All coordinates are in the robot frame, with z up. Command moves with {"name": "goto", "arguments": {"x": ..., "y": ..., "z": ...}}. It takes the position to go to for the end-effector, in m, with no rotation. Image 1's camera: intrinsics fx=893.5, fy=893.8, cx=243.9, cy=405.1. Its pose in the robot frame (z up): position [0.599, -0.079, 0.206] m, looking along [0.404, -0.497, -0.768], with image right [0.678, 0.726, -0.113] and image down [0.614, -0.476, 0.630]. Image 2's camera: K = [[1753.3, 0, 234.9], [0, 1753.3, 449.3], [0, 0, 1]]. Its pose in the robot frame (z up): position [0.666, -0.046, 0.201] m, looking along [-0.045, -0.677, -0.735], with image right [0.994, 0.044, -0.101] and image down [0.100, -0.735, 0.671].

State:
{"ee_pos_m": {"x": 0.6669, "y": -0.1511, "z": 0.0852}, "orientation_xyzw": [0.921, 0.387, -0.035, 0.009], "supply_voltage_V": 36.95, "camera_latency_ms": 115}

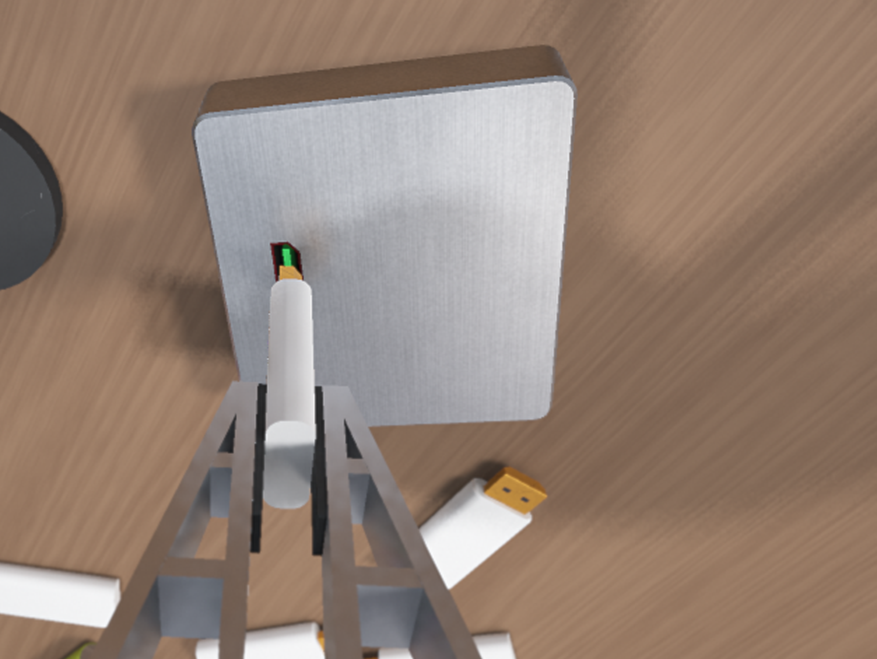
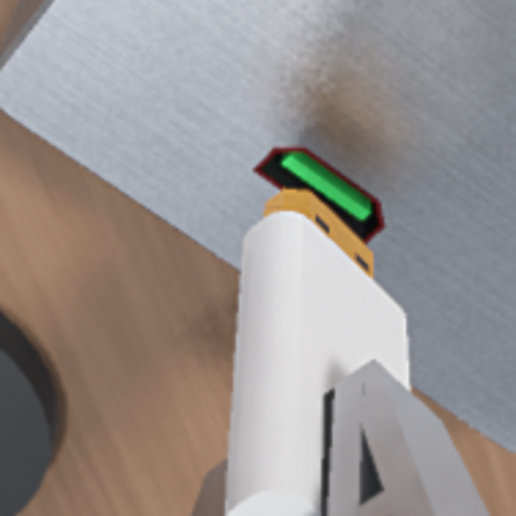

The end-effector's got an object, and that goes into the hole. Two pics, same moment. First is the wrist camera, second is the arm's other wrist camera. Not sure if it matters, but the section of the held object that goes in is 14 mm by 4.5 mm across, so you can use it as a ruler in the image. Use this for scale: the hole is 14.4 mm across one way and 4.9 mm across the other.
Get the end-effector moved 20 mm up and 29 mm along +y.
{"name": "goto", "arguments": {"x": 0.6669, "y": -0.1221, "z": 0.1052}}

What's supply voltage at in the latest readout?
36.95 V
